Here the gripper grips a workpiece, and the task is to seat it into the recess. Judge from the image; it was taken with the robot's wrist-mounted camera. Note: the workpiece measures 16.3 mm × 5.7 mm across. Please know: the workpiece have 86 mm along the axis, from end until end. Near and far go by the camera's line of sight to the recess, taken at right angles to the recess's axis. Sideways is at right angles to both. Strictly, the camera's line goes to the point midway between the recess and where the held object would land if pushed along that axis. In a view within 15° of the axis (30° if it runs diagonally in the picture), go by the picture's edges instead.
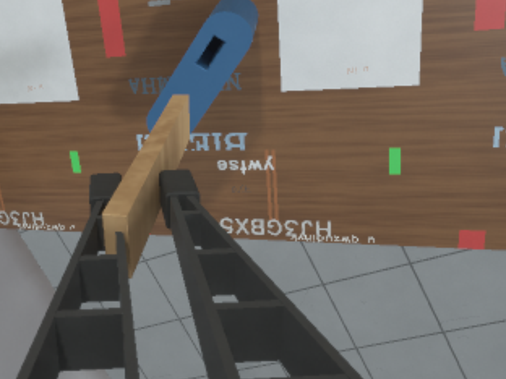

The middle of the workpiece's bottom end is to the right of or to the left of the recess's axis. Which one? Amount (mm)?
1.5 mm right
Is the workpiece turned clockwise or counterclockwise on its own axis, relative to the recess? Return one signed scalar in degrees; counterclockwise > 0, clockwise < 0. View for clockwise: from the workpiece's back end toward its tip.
33
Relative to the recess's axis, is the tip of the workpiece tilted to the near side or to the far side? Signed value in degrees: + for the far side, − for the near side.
1
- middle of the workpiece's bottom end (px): [181, 116]
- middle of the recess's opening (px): [210, 53]
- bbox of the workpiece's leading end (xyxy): [173, 94, 190, 137]
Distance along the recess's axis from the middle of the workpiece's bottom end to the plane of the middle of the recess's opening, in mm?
Can't tell exactly from this far: roughly 74 to 104 mm. A closer look would settle it.
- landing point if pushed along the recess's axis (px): [212, 54]
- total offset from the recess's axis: 1.5 mm
